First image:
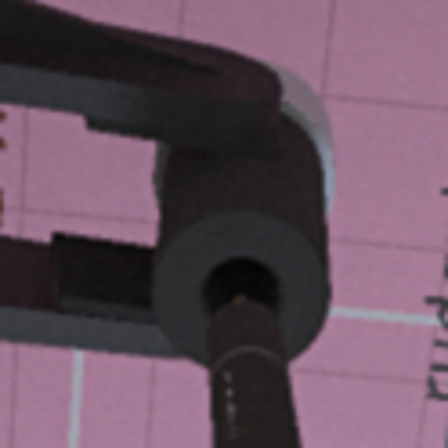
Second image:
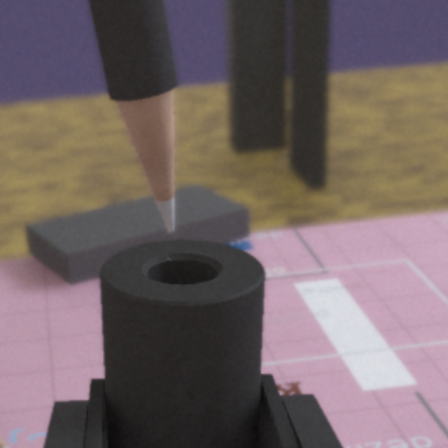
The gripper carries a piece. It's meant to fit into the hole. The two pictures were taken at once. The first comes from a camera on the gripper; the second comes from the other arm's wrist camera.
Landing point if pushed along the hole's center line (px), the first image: (240,283)
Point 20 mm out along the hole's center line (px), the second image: (182,114)
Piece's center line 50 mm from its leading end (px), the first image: (253,418)
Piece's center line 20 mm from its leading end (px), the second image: (140,73)
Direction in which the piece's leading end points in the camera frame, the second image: [0.18, 0.85, 0.50]
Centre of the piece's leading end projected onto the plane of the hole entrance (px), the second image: (171,269)
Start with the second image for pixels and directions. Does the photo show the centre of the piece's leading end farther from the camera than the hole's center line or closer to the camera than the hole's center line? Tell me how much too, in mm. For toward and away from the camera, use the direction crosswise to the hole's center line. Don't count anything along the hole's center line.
Closer, 0.5 mm
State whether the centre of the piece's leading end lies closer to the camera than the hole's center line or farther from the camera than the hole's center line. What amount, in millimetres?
Closer, 0.5 mm
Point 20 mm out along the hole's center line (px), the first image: (239,364)
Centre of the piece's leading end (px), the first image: (239,300)
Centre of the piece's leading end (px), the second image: (171,231)
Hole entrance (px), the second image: (182,268)
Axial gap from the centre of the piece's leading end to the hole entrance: 5.3 mm
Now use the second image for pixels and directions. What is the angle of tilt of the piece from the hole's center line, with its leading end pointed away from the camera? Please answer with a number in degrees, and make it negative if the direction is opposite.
0
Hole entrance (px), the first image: (241,294)
